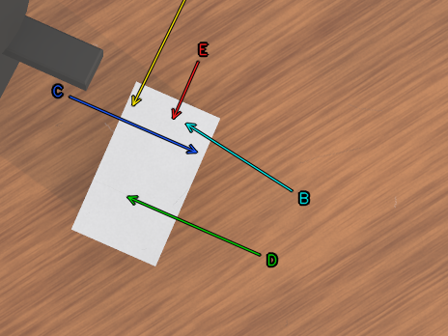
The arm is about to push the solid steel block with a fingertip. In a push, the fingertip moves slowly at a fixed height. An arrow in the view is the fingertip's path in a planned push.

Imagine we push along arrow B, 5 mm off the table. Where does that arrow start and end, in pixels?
From (291, 190) to (186, 124)

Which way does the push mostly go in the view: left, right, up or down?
left

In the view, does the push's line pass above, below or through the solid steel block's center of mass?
Above it

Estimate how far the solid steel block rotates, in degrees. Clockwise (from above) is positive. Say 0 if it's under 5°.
-44
